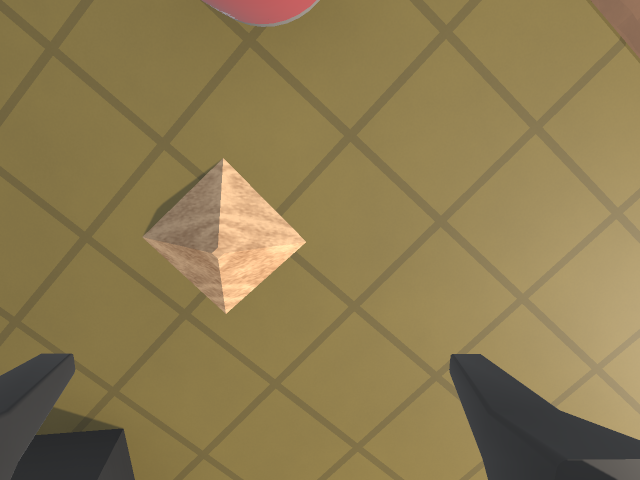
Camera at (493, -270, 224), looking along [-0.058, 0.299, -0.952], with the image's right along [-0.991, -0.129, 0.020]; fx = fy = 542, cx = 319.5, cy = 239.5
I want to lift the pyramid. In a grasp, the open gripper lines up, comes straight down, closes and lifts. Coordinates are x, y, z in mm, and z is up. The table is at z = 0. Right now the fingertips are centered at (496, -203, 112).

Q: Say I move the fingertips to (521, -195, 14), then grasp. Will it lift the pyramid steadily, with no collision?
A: No
